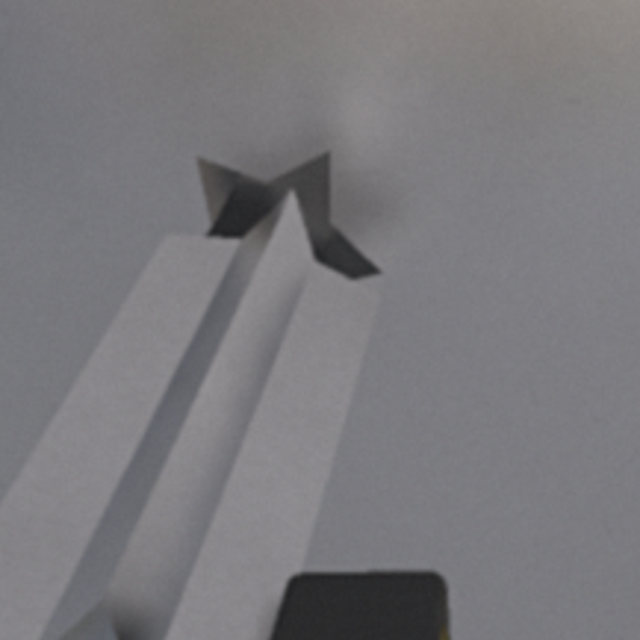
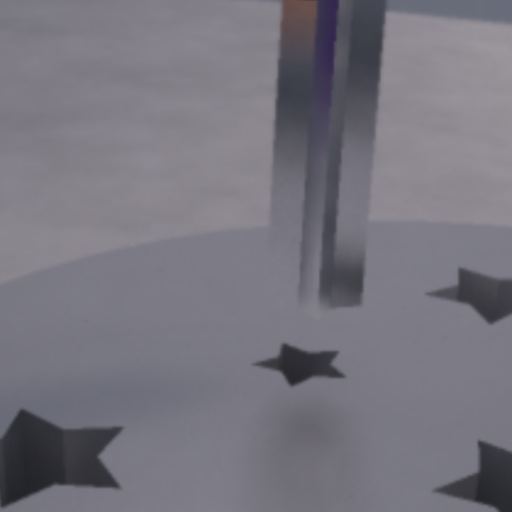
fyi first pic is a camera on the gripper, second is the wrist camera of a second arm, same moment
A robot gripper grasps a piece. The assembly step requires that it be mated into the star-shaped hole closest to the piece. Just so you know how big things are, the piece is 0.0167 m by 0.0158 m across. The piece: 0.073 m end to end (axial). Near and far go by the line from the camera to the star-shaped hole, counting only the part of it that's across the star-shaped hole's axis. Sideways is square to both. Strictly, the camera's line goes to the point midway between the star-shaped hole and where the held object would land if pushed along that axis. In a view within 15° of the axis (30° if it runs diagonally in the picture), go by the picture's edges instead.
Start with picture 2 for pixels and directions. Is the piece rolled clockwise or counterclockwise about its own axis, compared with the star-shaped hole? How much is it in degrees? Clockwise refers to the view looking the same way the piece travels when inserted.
17 degrees counterclockwise

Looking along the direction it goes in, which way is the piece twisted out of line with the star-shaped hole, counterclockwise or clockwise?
It's twisted 17° counterclockwise out of line.

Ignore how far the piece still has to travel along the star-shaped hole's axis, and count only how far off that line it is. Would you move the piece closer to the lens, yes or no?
Yes
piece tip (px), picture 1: (266, 297)
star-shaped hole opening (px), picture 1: (272, 243)
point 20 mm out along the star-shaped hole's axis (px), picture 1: (237, 320)
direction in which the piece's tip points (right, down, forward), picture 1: [-0.01, -0.43, 0.90]
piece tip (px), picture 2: (312, 298)
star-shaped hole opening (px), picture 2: (302, 364)
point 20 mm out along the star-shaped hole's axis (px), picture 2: (308, 260)
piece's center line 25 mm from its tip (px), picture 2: (321, 161)
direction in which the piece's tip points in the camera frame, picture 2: [-0.10, 0.93, 0.35]
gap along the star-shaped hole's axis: 12.5 mm
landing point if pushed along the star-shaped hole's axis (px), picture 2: (308, 362)
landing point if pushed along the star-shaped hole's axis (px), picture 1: (286, 251)
